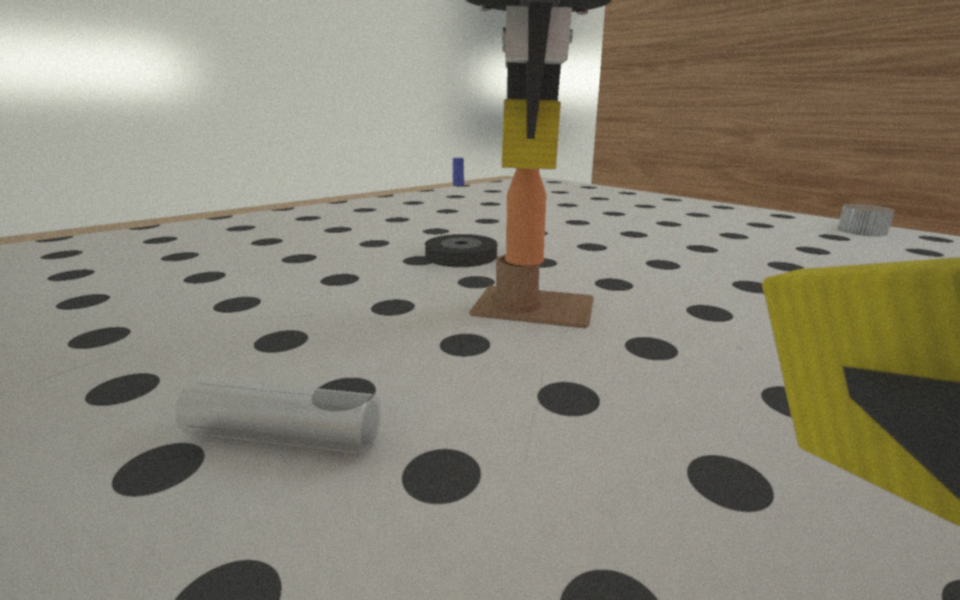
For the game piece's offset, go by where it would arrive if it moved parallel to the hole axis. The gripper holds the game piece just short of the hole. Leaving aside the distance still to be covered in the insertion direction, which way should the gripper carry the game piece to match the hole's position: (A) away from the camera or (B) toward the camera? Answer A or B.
A
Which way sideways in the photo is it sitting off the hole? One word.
right
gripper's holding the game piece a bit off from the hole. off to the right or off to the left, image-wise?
to the right
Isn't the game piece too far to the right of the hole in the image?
Yes
